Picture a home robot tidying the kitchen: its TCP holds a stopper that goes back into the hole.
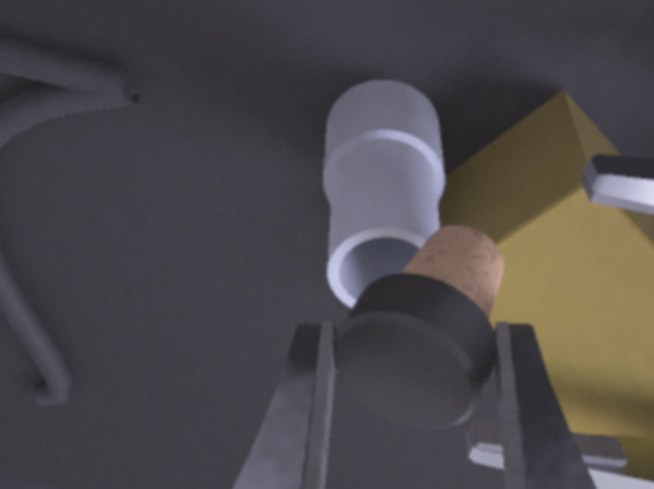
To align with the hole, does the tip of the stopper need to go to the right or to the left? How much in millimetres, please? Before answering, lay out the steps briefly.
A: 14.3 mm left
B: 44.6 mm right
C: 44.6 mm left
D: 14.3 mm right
Tip at (464,259), hole at (385,273)
Gap along the axis ≈ 9.0 mm
Pushed straight in, it lands at (460,227)
Its miss has a component of 77.9 px to the right
Scale that way ≈ 5.43 px/mm
Offset = 77.9 / 5.43 = 14.3 mm
So: A

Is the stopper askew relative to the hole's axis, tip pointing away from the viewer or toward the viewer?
away

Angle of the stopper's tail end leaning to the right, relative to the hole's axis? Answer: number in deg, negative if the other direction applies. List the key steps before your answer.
Tip at (464,259)
30 mm back along its center line: (402,376)
If it were straight, that would be at (479,386)
The difference has a component of 76.5 px to the left
At about 6.69 px/mm, that's 76.5 / 6.69 = 11.4 mm
Its tail end leans asin(11.4 / 30) = 22° that way, so its tip points to the right
So: -22

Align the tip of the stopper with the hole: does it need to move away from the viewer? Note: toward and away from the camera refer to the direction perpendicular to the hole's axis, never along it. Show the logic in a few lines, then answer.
Tip at (464,259), hole at (385,273)
Gap along the axis ≈ 9.0 mm
Pushed straight in, it lands at (460,227)
Its miss has a component of 40.6 px toward the viewer
Scale that way ≈ 4.22 px/mm
Offset = 40.6 / 4.22 = 9.6 mm
So: yes
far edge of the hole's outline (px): (389,307)
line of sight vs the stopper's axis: 42°
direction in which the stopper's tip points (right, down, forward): [0.35, -0.60, 0.72]
